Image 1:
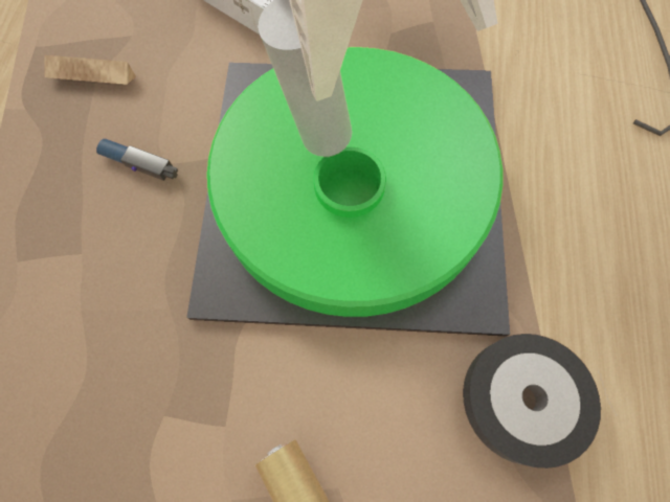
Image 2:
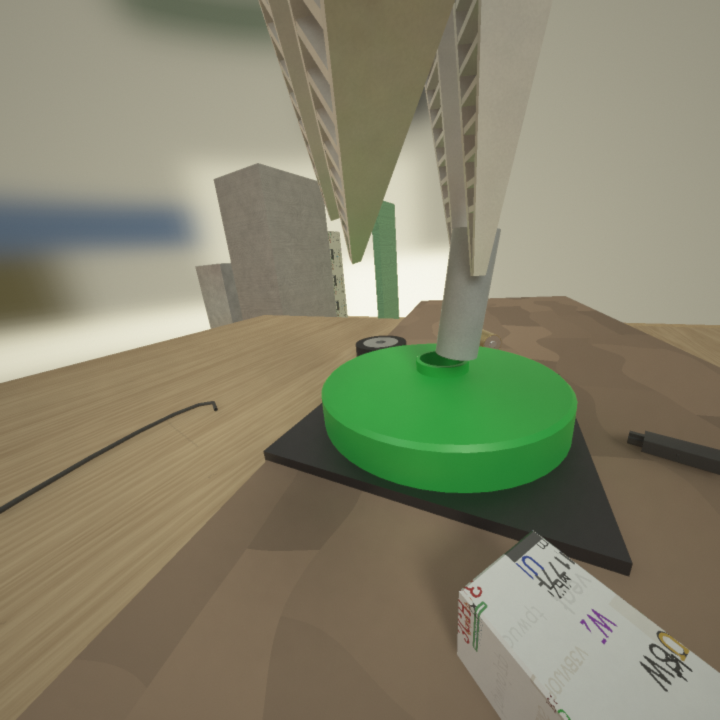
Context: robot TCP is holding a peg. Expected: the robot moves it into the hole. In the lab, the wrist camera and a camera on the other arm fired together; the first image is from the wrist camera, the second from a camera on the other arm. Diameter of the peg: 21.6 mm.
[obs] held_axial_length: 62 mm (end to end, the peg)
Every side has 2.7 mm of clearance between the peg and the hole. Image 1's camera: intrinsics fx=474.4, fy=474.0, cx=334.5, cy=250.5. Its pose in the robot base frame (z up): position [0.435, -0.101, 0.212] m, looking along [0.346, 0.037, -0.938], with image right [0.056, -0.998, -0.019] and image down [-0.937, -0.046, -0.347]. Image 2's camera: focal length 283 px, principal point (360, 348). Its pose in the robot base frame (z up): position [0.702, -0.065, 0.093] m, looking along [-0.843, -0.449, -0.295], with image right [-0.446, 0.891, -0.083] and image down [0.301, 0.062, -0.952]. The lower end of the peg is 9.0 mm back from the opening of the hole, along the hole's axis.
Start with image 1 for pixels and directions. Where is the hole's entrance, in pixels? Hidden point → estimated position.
(349, 177)
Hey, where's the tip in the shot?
(326, 133)
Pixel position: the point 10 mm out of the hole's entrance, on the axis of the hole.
(350, 165)
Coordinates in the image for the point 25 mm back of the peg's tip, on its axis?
(315, 97)
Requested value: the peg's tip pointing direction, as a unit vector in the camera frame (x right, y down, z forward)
[0.15, 0.32, 0.94]
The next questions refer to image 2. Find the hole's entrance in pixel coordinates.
(441, 358)
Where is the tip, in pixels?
(455, 353)
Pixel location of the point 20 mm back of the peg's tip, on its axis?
(461, 317)
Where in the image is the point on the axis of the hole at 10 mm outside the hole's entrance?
(442, 342)
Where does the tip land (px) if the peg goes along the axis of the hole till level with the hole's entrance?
(455, 368)
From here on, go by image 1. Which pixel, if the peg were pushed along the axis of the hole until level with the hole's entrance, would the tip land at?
(327, 145)
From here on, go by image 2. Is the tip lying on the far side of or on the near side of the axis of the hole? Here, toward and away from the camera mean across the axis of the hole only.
Near side
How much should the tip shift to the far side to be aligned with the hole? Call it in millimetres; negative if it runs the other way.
17
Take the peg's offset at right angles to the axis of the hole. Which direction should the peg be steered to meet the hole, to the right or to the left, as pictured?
It should be steered to the left.
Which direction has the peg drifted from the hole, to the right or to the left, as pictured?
It has drifted to the right.
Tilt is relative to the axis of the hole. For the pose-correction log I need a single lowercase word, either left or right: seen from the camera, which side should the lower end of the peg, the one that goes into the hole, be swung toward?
right
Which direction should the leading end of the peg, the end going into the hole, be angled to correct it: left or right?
right
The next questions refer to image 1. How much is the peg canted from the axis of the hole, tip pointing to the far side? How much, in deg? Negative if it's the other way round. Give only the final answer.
1.6
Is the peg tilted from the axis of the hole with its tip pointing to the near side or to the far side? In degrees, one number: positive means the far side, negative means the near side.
1.6
